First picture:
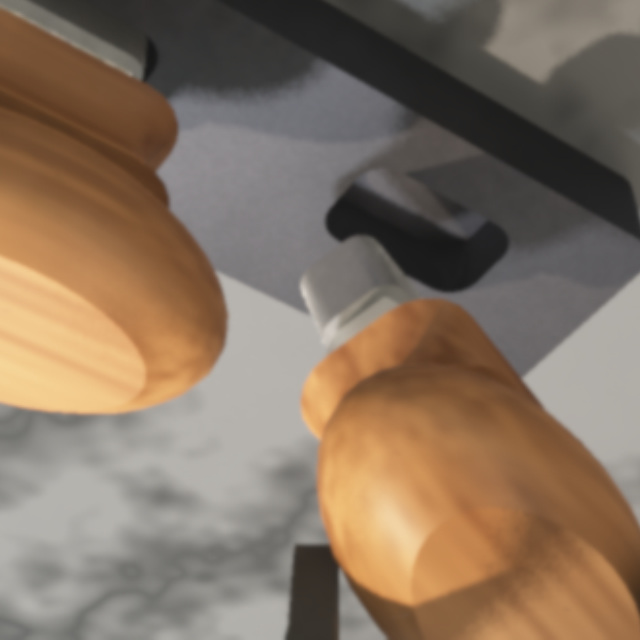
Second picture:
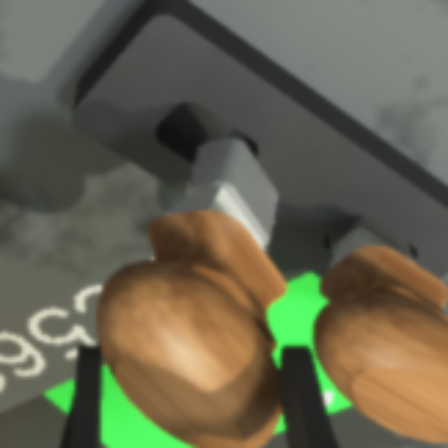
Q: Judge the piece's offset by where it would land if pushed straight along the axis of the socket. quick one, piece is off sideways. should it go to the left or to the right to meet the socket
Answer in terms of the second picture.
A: to the left
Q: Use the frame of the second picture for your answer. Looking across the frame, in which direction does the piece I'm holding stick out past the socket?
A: To the right.
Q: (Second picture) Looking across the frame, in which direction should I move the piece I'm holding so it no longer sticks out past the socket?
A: To the left.
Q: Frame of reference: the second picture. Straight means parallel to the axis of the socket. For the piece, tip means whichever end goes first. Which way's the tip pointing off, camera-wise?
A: Toward the camera.
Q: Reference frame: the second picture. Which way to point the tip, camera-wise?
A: Away from the camera.
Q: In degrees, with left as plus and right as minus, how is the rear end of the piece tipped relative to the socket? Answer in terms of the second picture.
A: +15°
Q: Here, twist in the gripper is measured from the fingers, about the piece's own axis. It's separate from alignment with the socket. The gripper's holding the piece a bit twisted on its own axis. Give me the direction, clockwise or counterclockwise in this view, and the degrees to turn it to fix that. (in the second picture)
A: Clockwise, 33°
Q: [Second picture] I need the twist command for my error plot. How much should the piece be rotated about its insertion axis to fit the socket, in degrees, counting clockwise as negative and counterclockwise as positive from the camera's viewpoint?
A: 23°
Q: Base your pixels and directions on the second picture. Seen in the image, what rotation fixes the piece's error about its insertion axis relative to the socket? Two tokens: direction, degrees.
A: anticlockwise 23
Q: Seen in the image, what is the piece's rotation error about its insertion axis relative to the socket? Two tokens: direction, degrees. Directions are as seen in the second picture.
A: clockwise 23
